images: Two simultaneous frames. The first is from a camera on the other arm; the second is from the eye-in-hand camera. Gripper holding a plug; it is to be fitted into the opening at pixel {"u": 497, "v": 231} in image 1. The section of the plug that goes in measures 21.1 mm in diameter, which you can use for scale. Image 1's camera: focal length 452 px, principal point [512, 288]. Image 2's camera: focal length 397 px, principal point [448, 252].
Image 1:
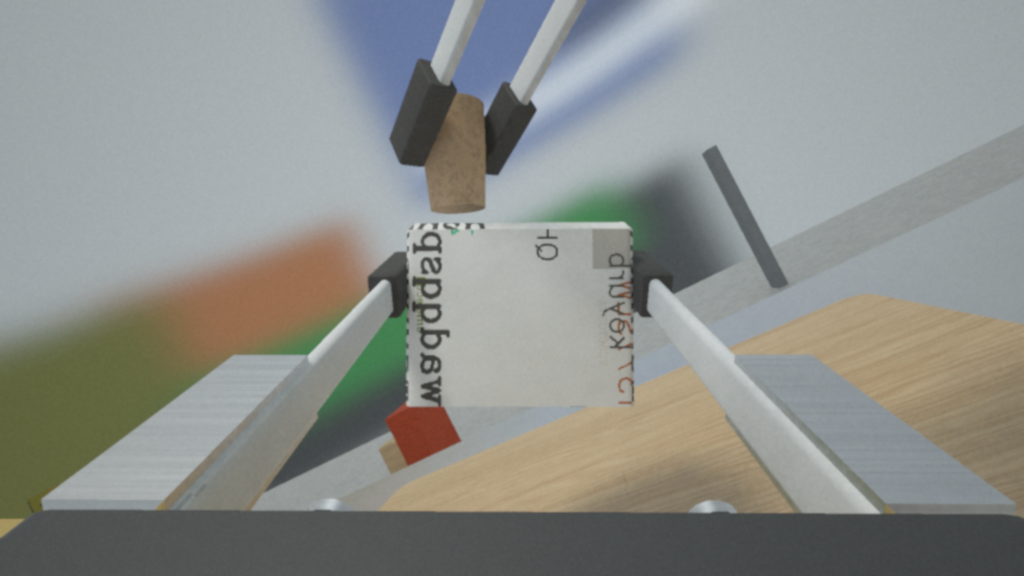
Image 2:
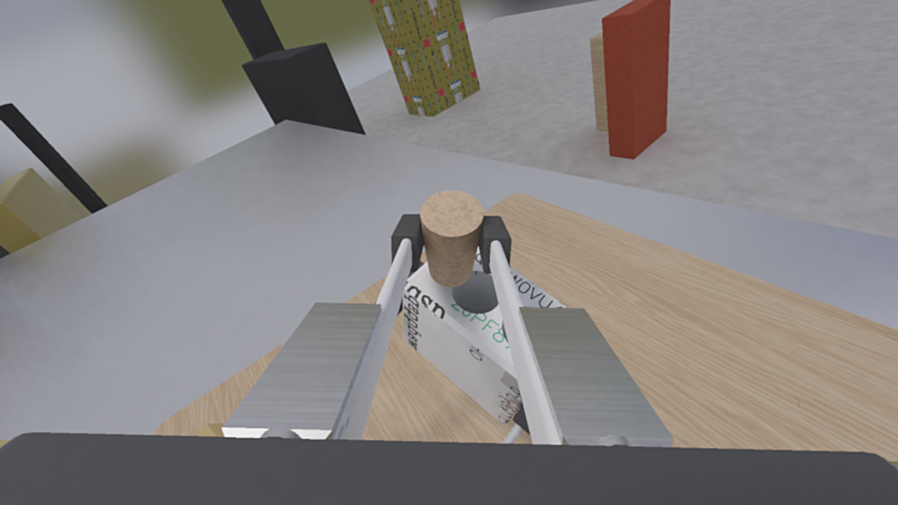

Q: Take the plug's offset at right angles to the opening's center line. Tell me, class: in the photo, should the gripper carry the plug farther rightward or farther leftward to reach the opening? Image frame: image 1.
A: It should carry it farther rightward.
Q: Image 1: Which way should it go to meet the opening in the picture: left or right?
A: Right
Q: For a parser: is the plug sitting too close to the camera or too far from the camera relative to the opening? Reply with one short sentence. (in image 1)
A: It is too close to the camera.
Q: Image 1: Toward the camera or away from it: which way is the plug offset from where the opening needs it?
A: Toward
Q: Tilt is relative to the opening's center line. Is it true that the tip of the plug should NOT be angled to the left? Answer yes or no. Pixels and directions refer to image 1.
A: no
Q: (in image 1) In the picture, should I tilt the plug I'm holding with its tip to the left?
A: Yes
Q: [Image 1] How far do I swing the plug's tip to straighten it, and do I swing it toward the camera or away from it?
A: 1.8°, toward the camera
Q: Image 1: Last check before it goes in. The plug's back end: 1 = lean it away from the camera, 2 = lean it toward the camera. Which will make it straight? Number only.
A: 1
